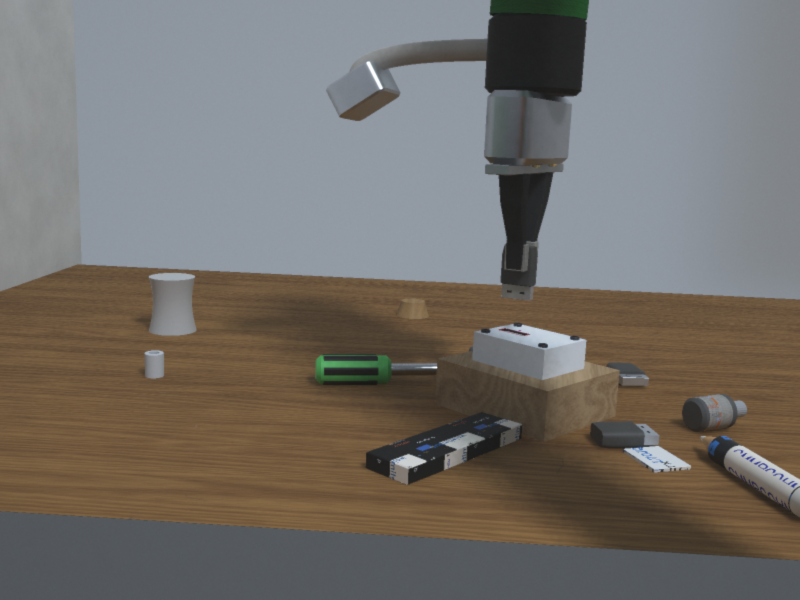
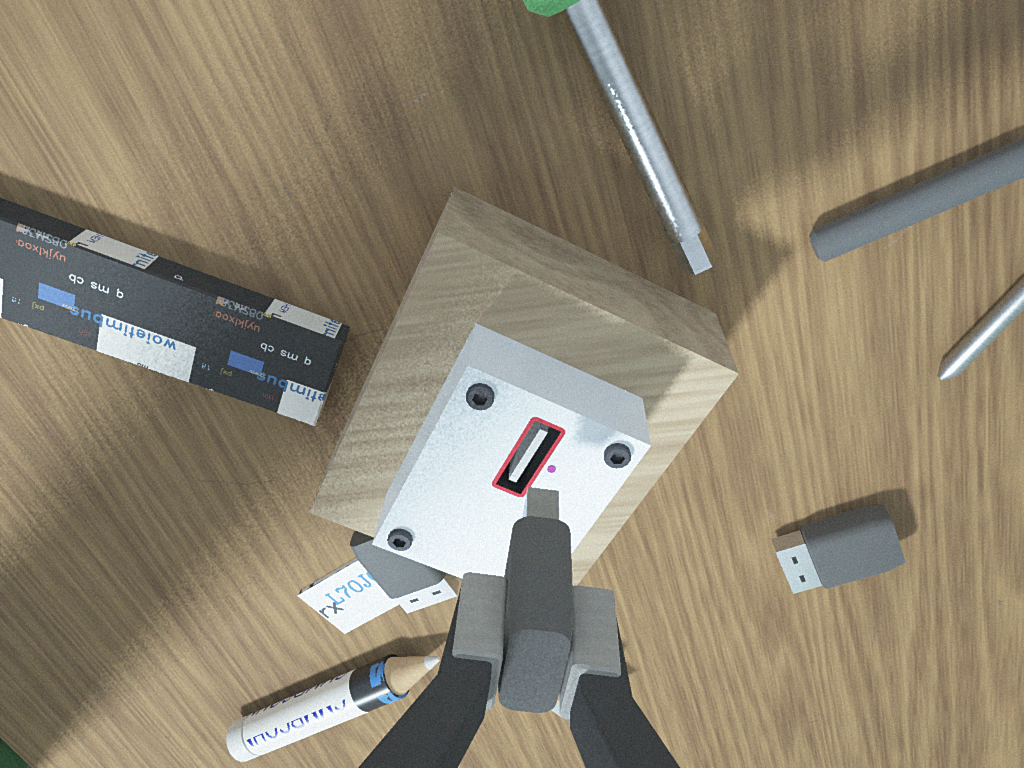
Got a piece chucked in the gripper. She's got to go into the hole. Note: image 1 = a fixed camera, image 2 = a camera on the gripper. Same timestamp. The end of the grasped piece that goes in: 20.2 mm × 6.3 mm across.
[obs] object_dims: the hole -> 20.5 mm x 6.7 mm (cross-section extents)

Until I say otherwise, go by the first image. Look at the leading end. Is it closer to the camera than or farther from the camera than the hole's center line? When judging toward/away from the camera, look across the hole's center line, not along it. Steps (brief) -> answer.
The first image: leading end at (516, 298), hole at (514, 332)
The second image: leading end at (536, 525), hole at (527, 458)
Let g be the gap along the axis, d the offset away from the first image's camera, and s the offset to the right in the first image
s ≈ 0.3 mm
In the first image it looks 22.6 mm out along the axis: 0.98 g + 0.22 d = 22.6
In the second image it looks 2.4 mm across the axis (right is positive): 0.97 d + 0.24 s = 2.4
Solving: g = 22.5 mm, d = 2.4 mm
=> farther
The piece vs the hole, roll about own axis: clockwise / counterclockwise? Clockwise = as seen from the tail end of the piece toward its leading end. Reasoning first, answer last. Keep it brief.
Across its leading end, its midline runs from (502, 296) to (531, 300)
Matched to the hole, that would run from (505, 296) to (528, 300)
So it's rolled about 19° counterclockwise
=> counterclockwise
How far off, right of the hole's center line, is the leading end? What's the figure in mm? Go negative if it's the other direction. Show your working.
Leading end at (516, 298), hole at (514, 332)
Gap along the axis ≈ 22.6 mm
Pushed straight in, it lands at (514, 331)
Its miss has a component of 0.5 px right
Scale that way ≈ 1.5 px/mm
Offset = 0.5 / 1.5 = 0.3 mm
=> 0.3
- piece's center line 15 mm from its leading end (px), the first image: (518, 276)
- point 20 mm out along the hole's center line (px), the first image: (516, 302)
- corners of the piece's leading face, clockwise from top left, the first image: (501, 297), (504, 295), (532, 299), (529, 300)
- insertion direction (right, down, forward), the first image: [-0.04, 0.98, 0.19]
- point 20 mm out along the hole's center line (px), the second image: (524, 517)
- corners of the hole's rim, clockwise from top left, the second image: (534, 420), (561, 431), (520, 494), (495, 484)
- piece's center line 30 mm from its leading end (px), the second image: (534, 645)
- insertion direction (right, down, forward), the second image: [0.05, -0.53, 0.85]
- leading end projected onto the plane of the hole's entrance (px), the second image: (538, 458)
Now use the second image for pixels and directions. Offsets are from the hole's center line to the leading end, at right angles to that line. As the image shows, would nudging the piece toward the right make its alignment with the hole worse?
Yes
